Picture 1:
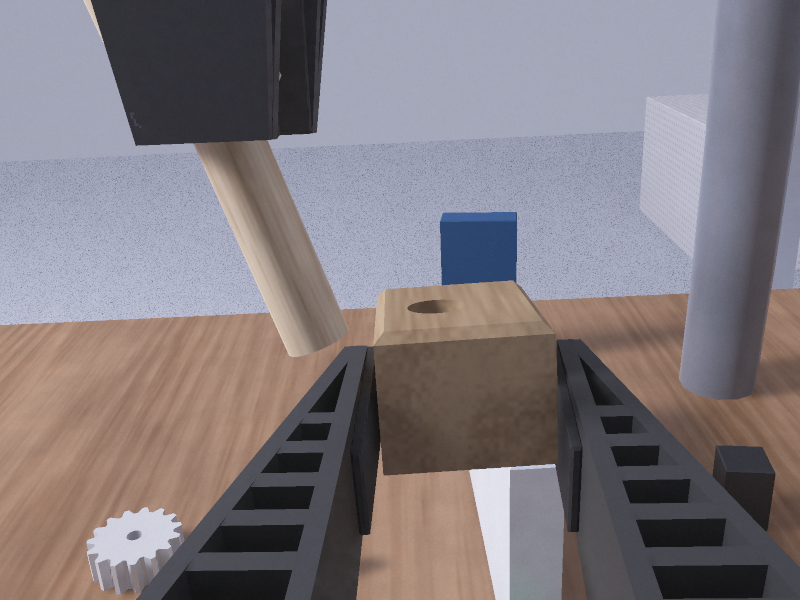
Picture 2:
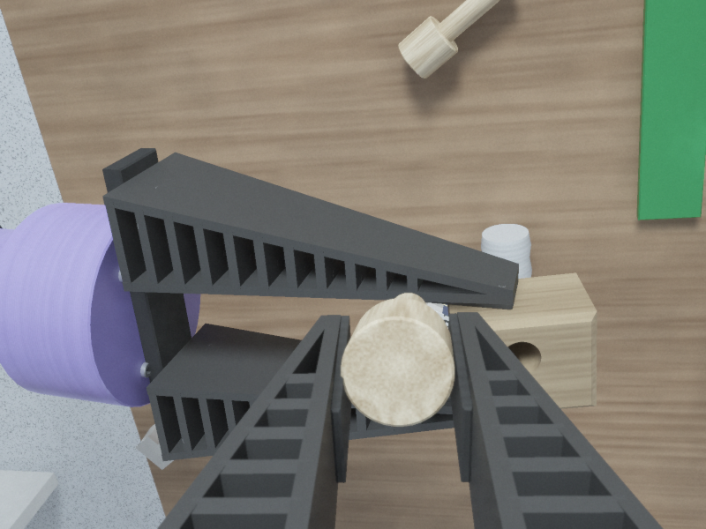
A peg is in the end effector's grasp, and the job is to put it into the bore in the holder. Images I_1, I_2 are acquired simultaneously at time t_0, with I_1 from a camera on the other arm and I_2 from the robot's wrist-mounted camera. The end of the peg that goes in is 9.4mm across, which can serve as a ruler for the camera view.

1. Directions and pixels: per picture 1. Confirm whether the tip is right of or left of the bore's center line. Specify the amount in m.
left, 0.019 m
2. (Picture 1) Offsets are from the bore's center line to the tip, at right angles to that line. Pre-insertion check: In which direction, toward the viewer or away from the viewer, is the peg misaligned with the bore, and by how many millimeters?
Toward the viewer, 27 mm
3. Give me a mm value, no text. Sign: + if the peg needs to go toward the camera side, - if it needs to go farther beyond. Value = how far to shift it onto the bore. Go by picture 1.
-27
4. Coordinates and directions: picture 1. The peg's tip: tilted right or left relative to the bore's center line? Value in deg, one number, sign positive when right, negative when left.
18
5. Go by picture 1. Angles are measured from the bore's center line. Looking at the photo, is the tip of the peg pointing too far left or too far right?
It's pointing too far right.
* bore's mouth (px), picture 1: (435, 306)
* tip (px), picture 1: (318, 341)
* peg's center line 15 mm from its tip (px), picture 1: (277, 246)
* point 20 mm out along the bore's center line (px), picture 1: (429, 193)
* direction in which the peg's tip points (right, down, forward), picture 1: [0.37, 0.90, 0.24]
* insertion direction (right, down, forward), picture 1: [0.07, 0.97, 0.22]
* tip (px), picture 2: (408, 311)
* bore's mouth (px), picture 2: (520, 358)
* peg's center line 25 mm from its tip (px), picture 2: (404, 334)
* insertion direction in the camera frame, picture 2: [0.05, -0.42, 0.91]
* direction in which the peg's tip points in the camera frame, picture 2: [0.11, -0.13, 0.99]
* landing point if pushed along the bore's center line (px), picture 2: (408, 307)
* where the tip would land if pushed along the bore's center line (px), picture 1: (320, 357)
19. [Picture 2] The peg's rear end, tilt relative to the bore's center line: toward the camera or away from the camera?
toward
